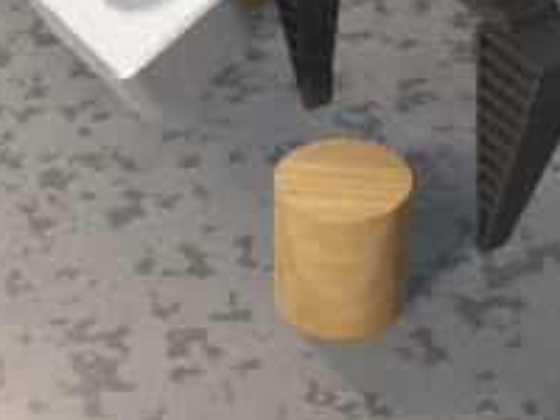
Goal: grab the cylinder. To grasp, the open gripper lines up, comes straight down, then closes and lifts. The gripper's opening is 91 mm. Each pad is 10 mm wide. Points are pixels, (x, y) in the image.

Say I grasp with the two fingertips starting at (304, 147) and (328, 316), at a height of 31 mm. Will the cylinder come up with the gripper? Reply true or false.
true
